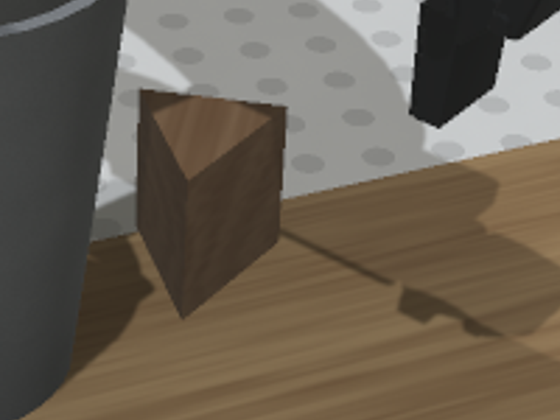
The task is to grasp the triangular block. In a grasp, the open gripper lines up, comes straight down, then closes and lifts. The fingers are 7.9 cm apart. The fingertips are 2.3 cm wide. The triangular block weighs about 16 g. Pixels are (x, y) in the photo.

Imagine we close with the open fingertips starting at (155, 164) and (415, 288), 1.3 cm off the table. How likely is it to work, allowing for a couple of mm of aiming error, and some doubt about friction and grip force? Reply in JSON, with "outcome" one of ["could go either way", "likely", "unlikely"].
{"outcome": "could go either way"}
